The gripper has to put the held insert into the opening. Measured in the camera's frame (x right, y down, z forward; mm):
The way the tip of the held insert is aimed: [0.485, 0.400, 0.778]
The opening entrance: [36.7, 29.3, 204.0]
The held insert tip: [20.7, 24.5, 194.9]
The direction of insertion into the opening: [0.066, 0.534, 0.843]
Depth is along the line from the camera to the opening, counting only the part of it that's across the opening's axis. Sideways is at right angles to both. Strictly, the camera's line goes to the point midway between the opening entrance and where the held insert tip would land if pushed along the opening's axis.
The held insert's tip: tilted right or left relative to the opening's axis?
right

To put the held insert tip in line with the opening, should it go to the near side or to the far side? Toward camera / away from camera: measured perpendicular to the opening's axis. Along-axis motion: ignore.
far side

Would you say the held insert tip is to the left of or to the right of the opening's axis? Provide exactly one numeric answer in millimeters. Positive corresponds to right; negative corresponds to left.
-15

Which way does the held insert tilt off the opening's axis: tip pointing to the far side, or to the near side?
far side
